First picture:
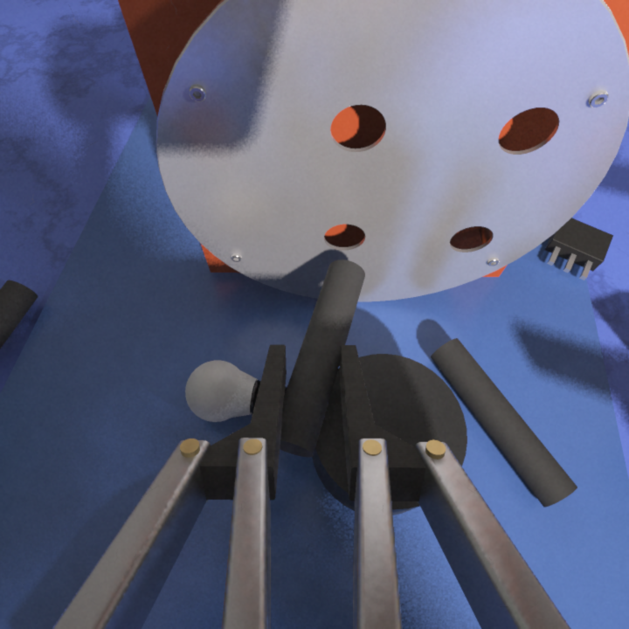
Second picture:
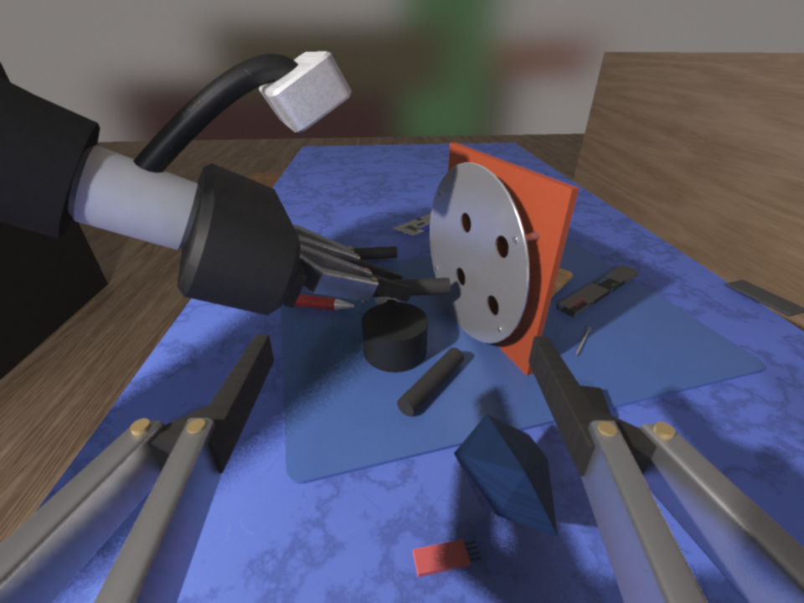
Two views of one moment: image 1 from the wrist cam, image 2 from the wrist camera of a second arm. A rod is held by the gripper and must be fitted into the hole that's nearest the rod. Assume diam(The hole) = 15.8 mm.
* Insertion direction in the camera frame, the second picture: [0.93, -0.21, 0.31]
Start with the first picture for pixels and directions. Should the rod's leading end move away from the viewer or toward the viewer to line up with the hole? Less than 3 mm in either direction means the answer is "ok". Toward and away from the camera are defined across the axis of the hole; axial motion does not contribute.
Toward
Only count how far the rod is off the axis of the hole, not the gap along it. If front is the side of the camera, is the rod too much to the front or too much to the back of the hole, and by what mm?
Too much to the back, 6.0 mm.
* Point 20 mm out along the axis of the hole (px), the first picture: (346, 281)
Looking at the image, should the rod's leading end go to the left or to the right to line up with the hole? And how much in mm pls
0.4 mm left
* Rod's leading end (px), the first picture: (346, 271)
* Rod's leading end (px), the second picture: (448, 285)
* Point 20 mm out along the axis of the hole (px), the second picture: (439, 281)
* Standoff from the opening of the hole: 11.7 mm
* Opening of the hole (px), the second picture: (460, 276)
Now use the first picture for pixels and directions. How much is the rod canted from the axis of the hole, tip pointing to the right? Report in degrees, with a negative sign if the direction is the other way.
+15.8
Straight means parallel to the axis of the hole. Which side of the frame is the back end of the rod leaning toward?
Left
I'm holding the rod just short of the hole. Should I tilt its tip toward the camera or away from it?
Toward the camera.
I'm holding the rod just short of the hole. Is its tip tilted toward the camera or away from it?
Away from the camera.
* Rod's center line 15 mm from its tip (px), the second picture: (431, 286)
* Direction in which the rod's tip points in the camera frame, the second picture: [0.99, -0.04, 0.10]
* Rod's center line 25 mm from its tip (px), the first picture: (329, 327)
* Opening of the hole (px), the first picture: (344, 237)
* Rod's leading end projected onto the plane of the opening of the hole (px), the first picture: (346, 247)
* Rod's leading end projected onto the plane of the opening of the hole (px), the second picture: (460, 283)
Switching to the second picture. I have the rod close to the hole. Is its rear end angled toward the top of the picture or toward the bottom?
Top
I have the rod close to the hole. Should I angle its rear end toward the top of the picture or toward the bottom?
Bottom
